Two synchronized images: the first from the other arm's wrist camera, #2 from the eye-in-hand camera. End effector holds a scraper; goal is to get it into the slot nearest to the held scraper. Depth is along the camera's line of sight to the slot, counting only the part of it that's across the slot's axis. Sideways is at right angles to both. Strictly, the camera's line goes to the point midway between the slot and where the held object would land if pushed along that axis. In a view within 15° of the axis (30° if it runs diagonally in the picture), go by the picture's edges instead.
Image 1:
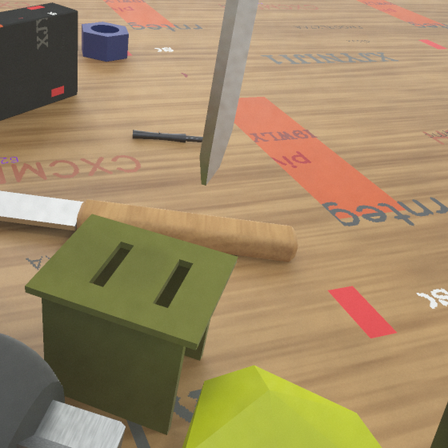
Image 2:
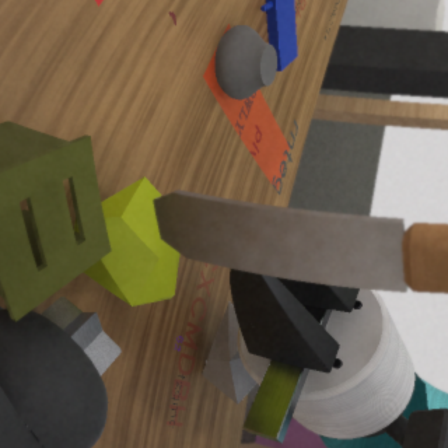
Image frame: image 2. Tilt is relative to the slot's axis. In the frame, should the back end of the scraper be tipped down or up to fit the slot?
down
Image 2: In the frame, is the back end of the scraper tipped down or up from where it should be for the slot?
up
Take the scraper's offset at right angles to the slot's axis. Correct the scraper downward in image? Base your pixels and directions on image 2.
Yes
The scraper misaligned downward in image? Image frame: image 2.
No
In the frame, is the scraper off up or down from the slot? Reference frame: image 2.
up
